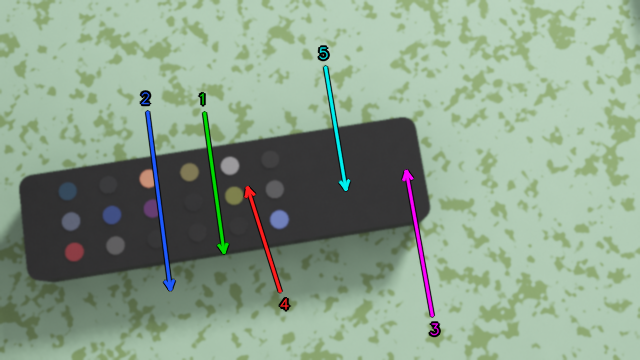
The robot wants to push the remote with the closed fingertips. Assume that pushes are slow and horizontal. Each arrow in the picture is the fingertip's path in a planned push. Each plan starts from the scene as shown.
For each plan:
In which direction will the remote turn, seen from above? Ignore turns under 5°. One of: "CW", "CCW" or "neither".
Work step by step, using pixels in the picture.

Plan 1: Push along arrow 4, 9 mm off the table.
Center of mass: [226, 200]
Path: [280, 291] to [247, 187]
Looking along the push, its line passes 10 mm right of the center of mass.
Pushing on the right turns it counterclockwise.
Answer: CCW

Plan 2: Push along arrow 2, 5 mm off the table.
Center of mass: [226, 200]
Path: [147, 112] to [170, 289]
Looking along the push, its line passes 27 mm right of the center of mass.
Pushing on the right turns it counterclockwise.
Answer: CCW
